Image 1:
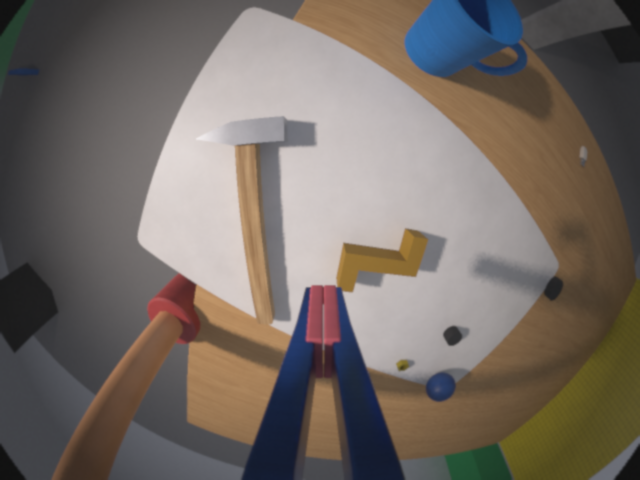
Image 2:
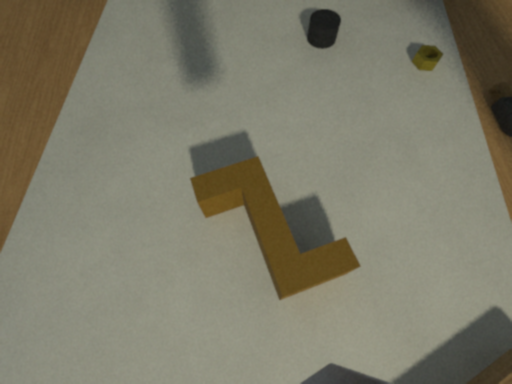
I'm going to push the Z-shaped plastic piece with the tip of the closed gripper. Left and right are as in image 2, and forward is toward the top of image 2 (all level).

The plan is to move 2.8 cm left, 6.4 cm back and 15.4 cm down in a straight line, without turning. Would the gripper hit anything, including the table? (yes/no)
yes
